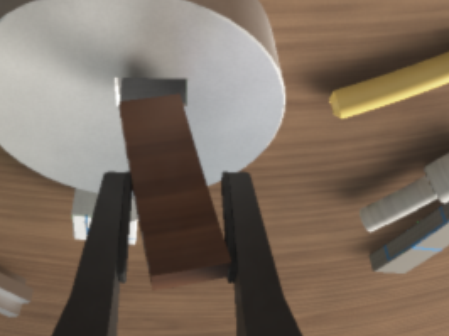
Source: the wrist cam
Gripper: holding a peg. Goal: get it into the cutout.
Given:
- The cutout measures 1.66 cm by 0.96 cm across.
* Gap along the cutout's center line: 5 mm

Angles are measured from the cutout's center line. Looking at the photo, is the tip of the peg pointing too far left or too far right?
It's pointing too far left.

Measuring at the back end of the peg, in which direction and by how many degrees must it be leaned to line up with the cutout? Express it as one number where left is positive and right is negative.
+11°
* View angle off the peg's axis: 49 degrees
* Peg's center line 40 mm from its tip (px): [184, 252]
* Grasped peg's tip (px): [149, 107]
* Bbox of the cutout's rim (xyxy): [116, 78, 185, 105]
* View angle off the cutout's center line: 47 degrees
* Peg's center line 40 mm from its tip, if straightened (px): [142, 254]
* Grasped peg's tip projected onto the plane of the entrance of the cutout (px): [150, 92]
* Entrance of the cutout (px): [151, 92]
